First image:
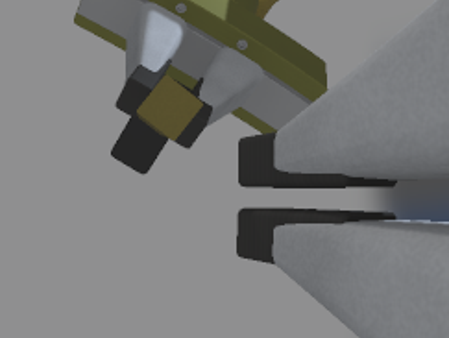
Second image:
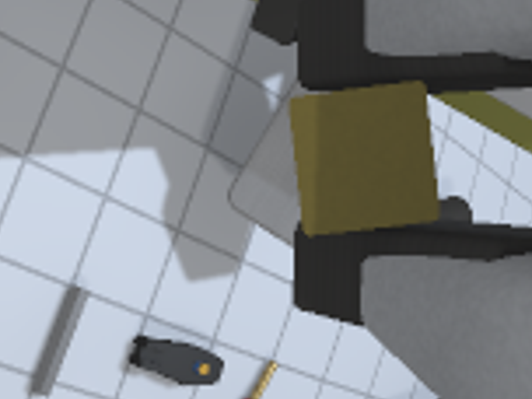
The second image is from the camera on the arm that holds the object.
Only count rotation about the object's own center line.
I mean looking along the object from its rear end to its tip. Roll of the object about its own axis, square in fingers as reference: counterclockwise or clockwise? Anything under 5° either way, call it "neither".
Counterclockwise
